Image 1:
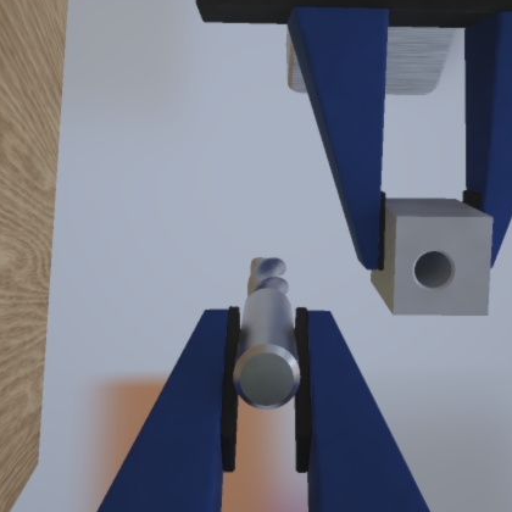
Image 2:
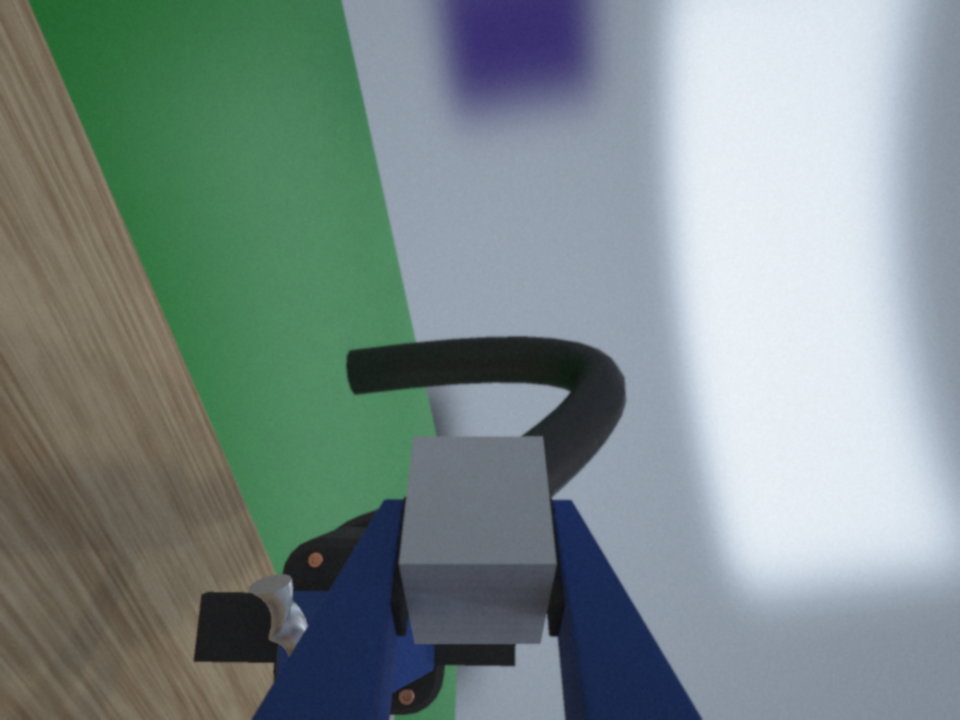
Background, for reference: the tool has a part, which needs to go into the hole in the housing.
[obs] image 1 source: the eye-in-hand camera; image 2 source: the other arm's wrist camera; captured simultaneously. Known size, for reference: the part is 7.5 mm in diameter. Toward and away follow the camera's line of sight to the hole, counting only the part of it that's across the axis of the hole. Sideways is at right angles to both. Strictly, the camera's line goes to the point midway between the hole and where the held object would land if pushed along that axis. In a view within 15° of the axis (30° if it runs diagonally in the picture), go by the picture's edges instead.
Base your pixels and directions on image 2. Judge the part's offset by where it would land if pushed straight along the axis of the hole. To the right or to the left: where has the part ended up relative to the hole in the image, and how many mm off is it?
To the left, 33.0 mm
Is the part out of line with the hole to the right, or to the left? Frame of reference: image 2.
left
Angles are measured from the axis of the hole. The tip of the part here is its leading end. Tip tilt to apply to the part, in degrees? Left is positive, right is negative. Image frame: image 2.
+3°
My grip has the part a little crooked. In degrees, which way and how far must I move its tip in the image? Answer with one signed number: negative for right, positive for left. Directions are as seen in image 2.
3°
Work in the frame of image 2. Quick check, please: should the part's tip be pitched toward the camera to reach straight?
Yes
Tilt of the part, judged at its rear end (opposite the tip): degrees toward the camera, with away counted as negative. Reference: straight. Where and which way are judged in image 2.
3°
